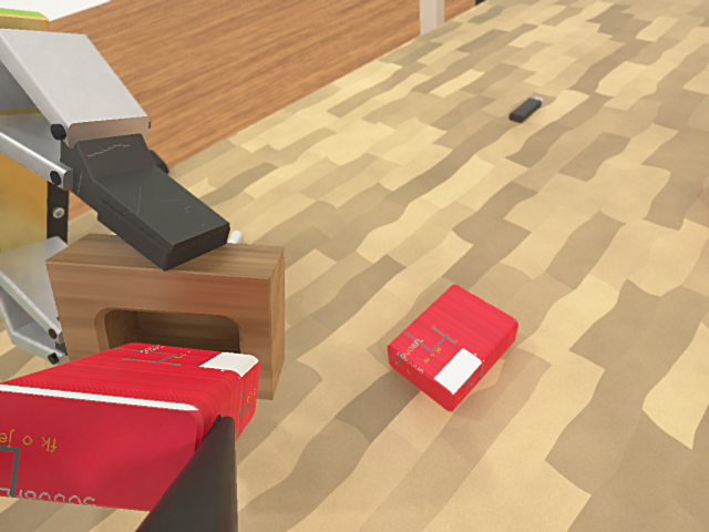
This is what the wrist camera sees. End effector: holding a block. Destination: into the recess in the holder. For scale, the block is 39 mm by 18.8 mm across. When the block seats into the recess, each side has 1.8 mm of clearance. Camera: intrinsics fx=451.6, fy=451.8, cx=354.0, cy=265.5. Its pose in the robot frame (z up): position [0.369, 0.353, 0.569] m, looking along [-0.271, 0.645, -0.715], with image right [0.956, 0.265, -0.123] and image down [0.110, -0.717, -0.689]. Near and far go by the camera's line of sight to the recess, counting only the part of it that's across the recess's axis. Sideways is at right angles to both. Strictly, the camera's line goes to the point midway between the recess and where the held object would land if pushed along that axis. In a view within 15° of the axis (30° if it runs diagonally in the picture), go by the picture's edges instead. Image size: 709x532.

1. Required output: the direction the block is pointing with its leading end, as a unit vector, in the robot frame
[-0.28, 0.62, -0.73]
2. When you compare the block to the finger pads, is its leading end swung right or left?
Left
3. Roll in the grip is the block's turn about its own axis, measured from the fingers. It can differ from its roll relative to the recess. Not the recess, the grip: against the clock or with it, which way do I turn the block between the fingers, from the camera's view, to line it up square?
against
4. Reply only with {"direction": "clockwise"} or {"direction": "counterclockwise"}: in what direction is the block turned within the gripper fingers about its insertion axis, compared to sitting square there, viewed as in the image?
{"direction": "clockwise"}
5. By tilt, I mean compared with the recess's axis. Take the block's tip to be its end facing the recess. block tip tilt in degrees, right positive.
12
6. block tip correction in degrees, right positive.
-12
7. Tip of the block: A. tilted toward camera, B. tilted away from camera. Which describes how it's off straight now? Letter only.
B
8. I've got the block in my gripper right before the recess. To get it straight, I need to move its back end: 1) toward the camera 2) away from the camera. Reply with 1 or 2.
2
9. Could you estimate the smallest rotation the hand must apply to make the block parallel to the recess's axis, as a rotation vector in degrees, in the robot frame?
[25, 5, -5]
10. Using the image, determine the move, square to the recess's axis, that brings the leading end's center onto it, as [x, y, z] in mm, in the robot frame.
[-11.3, -2.6, 1.6]
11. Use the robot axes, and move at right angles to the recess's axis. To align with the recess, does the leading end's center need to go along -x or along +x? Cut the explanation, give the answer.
-x
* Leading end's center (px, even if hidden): (189, 381)
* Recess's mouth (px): (171, 347)
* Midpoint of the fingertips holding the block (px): (116, 424)
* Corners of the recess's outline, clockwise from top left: (97, 311), (236, 321), (240, 380), (110, 371)
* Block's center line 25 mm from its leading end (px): (151, 407)
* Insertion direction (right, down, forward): [0.03, -0.42, 0.91]
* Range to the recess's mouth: 15.6 cm
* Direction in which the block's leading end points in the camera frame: [-0.01, 0.02, 1.00]
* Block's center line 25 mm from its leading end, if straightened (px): (150, 451)
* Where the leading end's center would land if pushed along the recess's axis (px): (208, 348)
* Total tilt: 26°
